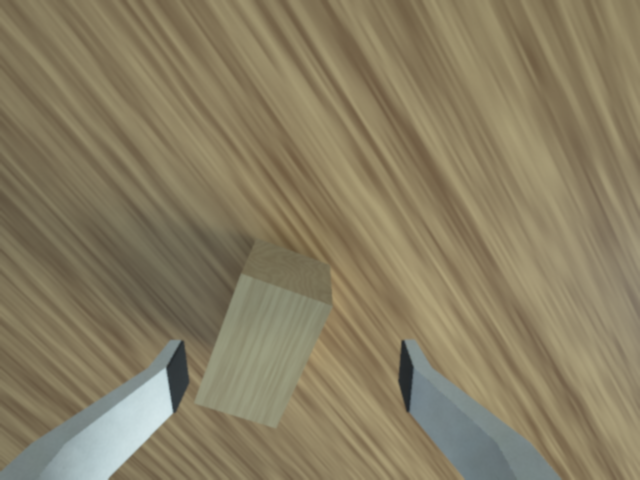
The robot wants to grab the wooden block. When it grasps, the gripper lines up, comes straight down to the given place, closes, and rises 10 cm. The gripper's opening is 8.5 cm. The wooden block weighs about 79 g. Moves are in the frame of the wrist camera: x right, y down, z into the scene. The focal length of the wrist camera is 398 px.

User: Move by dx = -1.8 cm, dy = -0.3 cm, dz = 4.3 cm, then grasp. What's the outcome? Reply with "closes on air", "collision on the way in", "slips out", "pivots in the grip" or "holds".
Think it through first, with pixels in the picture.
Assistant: Open fingertips: (180, 329) and (347, 329)
Their height above the table: 2.1 cm
Way in: clear.
The fingers overlap it by 2.4 cm from their tips.
Width at the pads: 5.0 cm
Once gripped, the pads press on it about 10° from head-on.
Weight: about 79 g
Center of mass: (266, 329), 0.1 cm horizontally from the middle of where it's gripped
The pads can hold that.
Answer: holds
